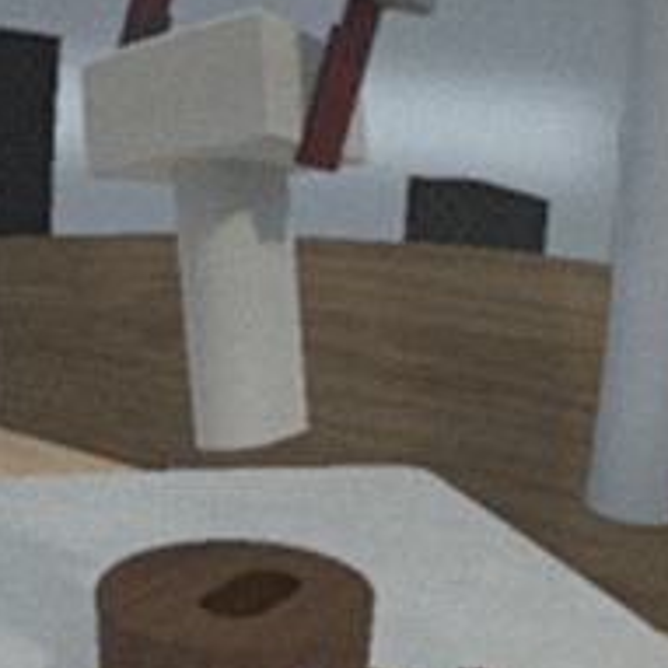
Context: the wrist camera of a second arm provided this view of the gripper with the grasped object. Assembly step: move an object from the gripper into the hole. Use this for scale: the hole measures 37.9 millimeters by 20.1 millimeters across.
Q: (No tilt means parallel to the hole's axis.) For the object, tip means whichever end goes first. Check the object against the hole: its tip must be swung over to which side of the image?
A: Left
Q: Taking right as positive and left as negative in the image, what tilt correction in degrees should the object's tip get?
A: -7°
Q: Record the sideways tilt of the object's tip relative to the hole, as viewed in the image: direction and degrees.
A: Right, 7°
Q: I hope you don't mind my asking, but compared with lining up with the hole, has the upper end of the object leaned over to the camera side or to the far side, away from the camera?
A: Far side
